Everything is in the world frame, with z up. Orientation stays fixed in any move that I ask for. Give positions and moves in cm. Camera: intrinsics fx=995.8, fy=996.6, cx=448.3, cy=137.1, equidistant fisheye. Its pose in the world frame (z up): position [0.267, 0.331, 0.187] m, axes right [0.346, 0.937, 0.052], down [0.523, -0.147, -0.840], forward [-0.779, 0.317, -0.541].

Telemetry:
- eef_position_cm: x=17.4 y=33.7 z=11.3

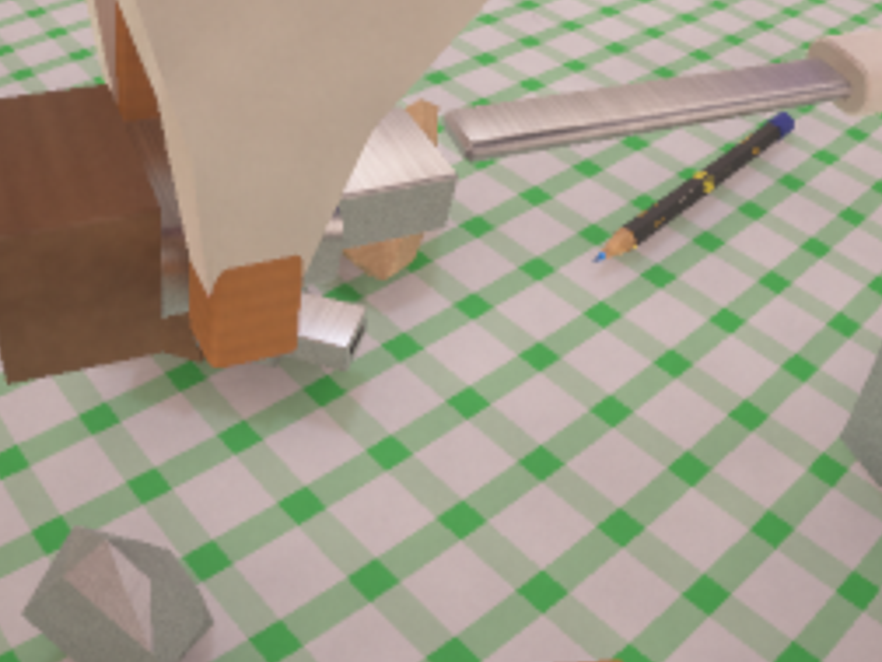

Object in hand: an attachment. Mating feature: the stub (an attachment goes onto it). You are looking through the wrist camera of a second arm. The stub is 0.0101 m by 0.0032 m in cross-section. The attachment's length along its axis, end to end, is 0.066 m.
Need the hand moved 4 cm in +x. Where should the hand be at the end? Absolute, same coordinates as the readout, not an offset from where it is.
x=21.4 y=33.7 z=11.3
